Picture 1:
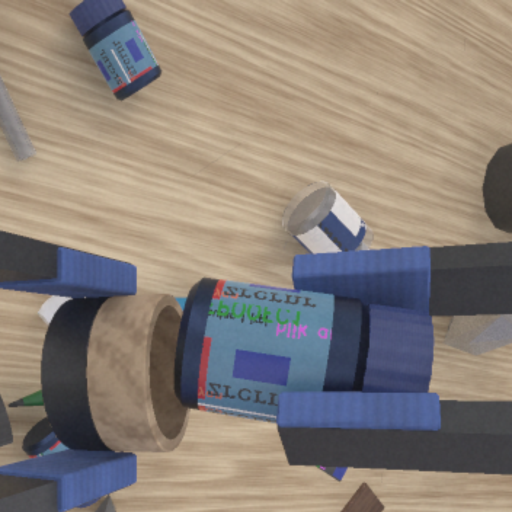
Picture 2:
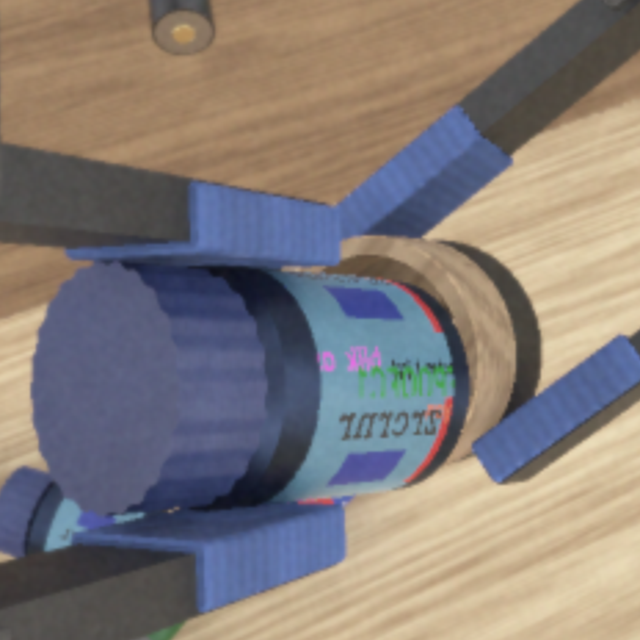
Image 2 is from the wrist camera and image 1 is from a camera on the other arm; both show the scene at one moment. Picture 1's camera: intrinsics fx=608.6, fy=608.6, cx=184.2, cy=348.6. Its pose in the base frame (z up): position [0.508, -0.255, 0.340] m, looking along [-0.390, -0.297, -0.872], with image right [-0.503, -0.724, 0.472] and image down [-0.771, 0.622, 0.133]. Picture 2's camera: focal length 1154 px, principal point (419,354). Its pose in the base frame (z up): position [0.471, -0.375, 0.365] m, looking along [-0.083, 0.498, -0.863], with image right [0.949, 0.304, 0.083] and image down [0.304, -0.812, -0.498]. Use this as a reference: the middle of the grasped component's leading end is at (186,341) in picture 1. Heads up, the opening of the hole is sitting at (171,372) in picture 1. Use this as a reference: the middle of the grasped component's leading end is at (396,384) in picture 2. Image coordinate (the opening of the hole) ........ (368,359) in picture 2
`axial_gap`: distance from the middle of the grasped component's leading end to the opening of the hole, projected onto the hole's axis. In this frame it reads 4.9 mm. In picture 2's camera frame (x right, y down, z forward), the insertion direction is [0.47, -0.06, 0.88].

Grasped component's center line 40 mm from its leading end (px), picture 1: (368,369)
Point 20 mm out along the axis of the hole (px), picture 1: (257,370)
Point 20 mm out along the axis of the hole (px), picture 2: (292,368)
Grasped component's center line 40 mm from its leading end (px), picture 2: (169,387)
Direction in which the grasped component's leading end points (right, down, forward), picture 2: [0.64, 0.01, 0.77]
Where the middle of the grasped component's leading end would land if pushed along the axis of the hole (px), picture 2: (412,382)
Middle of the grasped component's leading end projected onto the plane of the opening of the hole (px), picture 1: (165,341)
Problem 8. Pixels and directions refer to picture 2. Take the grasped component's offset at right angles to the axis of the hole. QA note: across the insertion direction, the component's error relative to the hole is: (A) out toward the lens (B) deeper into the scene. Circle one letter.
A
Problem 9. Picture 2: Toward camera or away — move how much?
7 mm away from the camera.
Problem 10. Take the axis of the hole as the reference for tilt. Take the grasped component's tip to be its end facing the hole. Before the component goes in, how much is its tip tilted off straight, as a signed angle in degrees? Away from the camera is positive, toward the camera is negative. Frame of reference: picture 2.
-12°
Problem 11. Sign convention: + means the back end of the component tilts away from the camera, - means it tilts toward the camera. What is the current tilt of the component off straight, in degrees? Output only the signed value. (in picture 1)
+8
